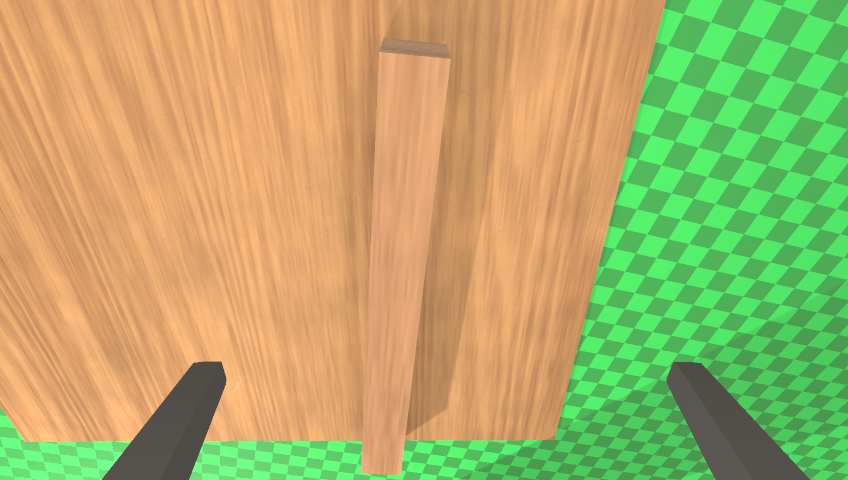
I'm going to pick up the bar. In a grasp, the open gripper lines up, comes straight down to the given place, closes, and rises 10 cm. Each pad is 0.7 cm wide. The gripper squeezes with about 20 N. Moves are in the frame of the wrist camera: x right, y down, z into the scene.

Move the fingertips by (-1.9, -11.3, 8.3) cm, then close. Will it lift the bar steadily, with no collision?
Yes
